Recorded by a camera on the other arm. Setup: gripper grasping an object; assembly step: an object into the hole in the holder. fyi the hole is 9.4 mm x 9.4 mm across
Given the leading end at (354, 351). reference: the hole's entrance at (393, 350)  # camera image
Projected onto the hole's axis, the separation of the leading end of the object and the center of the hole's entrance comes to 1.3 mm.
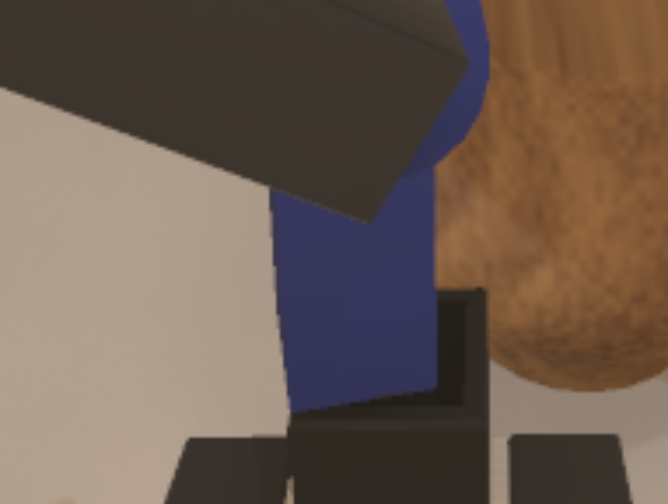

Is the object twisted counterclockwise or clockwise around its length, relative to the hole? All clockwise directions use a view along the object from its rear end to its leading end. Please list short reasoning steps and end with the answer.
Across its leading end, its midline runs from (286, 362) to (420, 341)
Matched to the hole, that would run from (286, 351) to (421, 352)
So it's rolled about 13° counterclockwise
=> counterclockwise
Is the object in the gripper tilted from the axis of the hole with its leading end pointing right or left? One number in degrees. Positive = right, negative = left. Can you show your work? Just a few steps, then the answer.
Leading end at (354, 351)
10 mm back along its center line: (349, 222)
If it were straight, that would be at (345, 225)
The difference has a component of 3.6 px right
At about 16.44 px/mm, that's 3.6 / 16.44 = 0.2 mm
Its rear end leans asin(0.2 / 10) = 1° that way, so its leading end points left
=> -1
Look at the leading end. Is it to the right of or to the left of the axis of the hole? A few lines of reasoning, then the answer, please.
Leading end at (354, 351), hole at (393, 350)
Gap along the axis ≈ 1.3 mm
Pushed straight in, it lands at (355, 367)
Its miss has a component of 38.9 px left
Scale that way ≈ 15.5 px/mm
Offset = 38.9 / 15.5 = 2.5 mm
=> left
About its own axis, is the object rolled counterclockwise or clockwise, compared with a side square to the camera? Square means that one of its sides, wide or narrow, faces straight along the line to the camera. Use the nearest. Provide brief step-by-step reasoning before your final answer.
Across its leading end, its midline runs from (286, 362) to (420, 341)
Square to the camera, that would run from (286, 357) to (421, 346)
So it's rolled about 6° counterclockwise
=> counterclockwise
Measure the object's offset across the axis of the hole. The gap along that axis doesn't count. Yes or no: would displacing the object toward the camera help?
No
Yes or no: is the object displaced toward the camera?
Yes
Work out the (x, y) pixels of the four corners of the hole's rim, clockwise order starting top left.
(329, 300), (466, 298), (463, 405), (312, 407)
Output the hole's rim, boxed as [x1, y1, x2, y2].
[312, 298, 466, 407]
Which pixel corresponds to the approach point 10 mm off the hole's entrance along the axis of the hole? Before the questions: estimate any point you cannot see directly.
(386, 227)
